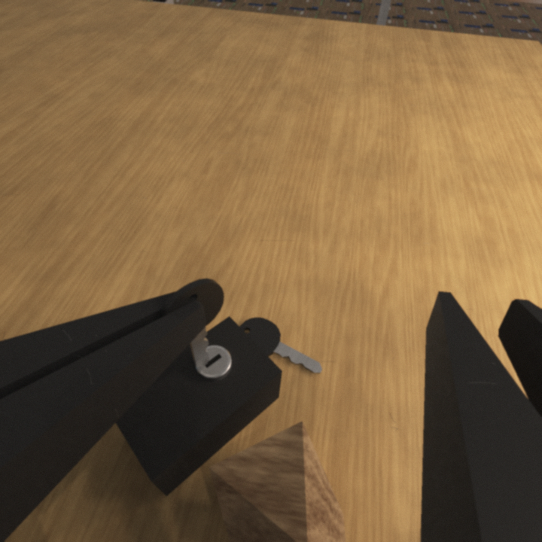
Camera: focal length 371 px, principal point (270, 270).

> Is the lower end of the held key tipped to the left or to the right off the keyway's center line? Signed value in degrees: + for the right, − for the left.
-1
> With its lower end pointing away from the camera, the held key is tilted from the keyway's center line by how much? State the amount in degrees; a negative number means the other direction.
-3
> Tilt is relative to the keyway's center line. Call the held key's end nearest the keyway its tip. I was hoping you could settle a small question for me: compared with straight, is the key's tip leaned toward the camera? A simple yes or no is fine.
Yes
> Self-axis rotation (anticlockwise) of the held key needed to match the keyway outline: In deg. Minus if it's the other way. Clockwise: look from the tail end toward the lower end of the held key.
2
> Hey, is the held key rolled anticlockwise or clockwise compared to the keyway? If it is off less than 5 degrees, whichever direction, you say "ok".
ok
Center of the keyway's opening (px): (213, 360)
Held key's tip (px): (203, 363)
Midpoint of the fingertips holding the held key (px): (198, 306)
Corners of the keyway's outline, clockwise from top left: (203, 364), (218, 353), (222, 357), (207, 368)
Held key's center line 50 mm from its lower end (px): (191, 296)
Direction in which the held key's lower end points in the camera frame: [-0.04, 0.68, 0.73]
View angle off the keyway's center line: 27 degrees
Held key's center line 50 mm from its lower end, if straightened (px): (189, 302)
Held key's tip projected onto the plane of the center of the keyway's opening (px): (203, 364)
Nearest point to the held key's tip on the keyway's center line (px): (213, 360)
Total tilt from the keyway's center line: 3 degrees
